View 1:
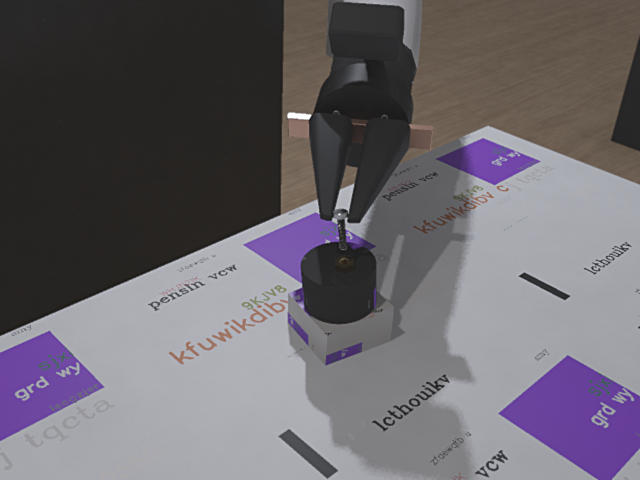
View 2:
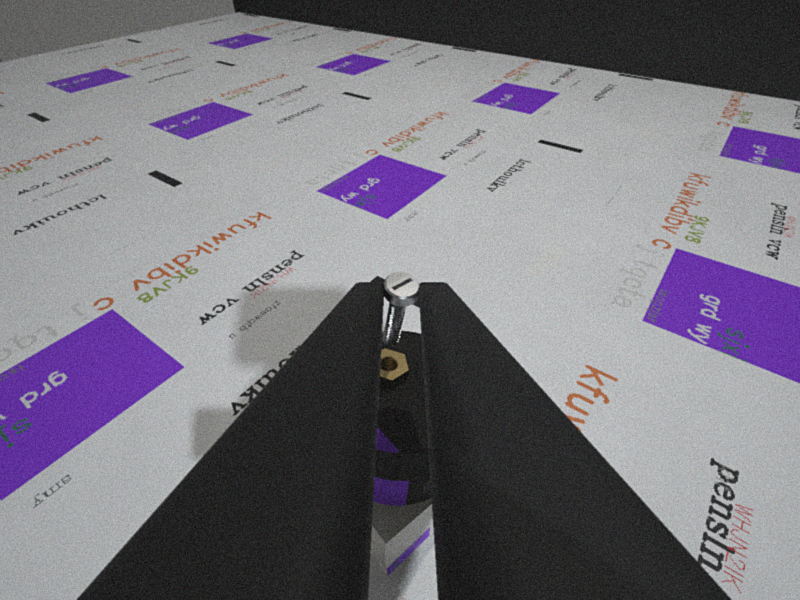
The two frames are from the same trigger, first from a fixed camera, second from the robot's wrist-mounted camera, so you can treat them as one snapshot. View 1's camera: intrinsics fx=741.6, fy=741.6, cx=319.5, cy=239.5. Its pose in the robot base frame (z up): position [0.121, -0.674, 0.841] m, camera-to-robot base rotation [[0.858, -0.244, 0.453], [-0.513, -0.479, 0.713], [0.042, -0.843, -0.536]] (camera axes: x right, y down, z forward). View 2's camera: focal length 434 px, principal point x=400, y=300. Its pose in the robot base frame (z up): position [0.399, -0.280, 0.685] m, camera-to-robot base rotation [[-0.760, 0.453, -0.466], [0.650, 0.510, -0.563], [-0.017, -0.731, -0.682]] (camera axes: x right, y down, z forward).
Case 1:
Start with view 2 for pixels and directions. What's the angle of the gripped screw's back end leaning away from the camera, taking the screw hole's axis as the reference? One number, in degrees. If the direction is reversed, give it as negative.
-10.6

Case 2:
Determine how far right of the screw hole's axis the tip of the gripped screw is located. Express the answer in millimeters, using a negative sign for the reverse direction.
+0.1

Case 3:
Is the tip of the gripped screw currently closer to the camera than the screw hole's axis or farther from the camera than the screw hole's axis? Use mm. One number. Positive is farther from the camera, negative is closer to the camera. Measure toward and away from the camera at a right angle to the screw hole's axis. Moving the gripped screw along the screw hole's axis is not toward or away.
+0.2

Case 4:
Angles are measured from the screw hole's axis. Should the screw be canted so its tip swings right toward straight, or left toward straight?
Right

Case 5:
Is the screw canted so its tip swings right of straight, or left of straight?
Left

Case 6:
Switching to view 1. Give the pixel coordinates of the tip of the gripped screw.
x=343, y=248

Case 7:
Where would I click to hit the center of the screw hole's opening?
x=344, y=261

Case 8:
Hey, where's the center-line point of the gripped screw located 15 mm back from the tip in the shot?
x=341, y=226

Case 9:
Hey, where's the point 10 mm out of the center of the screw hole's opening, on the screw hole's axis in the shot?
x=343, y=248

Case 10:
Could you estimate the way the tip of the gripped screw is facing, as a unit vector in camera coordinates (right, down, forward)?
[0.09, 0.91, 0.41]

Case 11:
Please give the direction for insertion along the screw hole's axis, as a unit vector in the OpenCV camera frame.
[0.05, 0.81, 0.58]

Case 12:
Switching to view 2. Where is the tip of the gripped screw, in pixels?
x=390, y=339

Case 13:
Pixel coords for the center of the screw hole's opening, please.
x=388, y=363

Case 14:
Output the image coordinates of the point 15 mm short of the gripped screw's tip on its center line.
x=397, y=309

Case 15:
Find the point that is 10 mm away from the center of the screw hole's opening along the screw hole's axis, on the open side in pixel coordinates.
x=389, y=341

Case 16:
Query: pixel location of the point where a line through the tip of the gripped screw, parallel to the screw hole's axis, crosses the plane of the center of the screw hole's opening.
x=388, y=363

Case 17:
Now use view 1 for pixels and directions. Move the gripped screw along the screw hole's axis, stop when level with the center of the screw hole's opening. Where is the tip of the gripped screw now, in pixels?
x=344, y=261

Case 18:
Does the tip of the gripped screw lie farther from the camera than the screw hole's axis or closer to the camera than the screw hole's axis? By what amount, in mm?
0.1 mm closer
